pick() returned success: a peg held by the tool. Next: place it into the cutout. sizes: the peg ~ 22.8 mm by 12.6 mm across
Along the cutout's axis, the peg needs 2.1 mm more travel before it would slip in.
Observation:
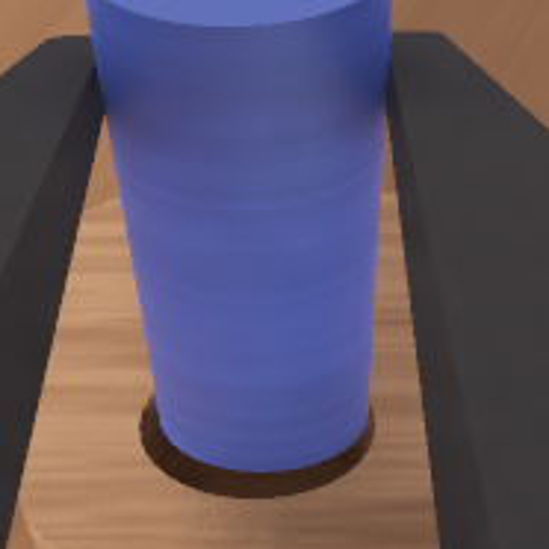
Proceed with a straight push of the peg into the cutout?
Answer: Yes. It's lined up and straight, so push it straight in.
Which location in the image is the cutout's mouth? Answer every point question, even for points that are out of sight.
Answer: (257, 424)
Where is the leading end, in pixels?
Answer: (263, 412)
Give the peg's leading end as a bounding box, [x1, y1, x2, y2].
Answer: [160, 356, 367, 471]
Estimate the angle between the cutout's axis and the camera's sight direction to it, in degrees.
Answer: 23°
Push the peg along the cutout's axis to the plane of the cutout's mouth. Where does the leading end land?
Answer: (264, 420)
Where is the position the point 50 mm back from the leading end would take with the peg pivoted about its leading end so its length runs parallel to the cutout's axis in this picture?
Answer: (248, 163)
